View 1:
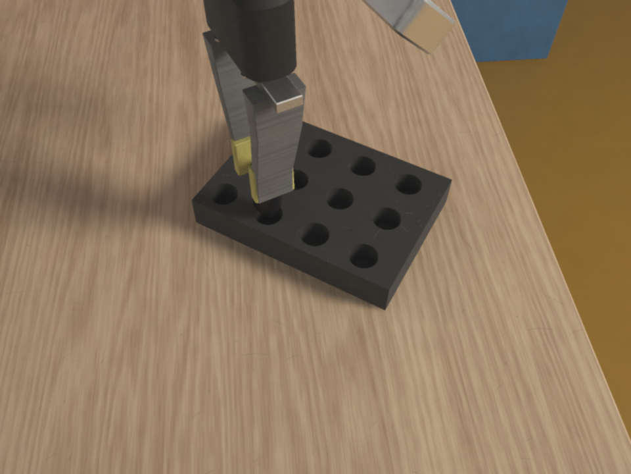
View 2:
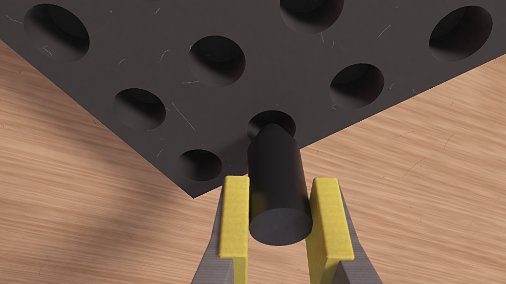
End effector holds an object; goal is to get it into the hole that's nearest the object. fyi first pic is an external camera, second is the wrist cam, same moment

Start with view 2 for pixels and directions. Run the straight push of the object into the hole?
Yes. It's lined up and straight, so push it straight in.
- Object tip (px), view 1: (268, 212)
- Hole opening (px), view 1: (268, 213)
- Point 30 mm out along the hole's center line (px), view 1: (266, 182)
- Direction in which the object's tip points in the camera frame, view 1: [-0.02, 0.61, 0.79]
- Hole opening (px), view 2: (271, 130)
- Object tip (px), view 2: (271, 131)
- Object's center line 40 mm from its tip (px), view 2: (280, 217)
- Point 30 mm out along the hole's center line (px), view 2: (277, 189)
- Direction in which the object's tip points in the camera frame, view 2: [-0.03, -0.66, 0.75]
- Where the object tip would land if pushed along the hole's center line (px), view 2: (271, 130)
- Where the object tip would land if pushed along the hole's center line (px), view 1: (268, 213)
